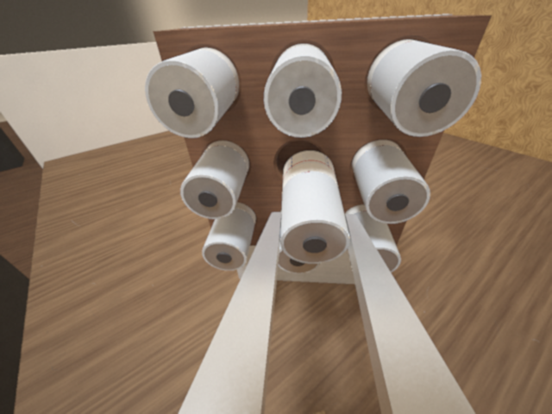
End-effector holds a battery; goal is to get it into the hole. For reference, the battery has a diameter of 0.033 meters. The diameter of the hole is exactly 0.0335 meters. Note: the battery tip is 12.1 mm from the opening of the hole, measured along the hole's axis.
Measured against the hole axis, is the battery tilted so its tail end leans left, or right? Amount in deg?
right, 1.5 degrees
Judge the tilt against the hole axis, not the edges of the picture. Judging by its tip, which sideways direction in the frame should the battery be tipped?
Right
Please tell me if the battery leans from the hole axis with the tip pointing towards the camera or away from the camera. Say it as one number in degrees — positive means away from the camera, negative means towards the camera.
-3.2
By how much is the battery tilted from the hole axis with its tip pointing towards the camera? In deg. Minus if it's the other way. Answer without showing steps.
3.2
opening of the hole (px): (299, 164)
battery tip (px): (308, 172)
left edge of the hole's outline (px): (276, 164)
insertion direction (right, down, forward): [0.08, -0.63, 0.77]
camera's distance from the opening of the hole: 17.2 cm
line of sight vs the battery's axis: 33.9 degrees
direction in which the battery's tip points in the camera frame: [0.05, -0.67, 0.74]
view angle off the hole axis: 28.6 degrees
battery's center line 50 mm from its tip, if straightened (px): (310, 223)
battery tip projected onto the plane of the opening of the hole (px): (307, 163)
